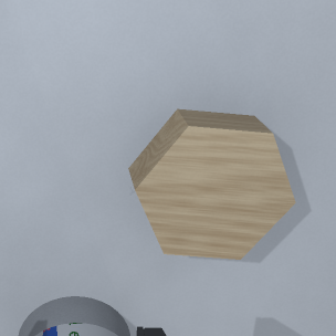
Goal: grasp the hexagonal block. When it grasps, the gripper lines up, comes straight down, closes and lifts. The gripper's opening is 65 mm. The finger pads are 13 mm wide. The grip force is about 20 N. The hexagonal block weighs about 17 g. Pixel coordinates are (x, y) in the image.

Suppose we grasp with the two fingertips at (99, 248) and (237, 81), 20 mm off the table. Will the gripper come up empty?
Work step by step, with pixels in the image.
Way in: clear.
Between the pads: nothing. They close 4 mm short of it.
Answer: Yes
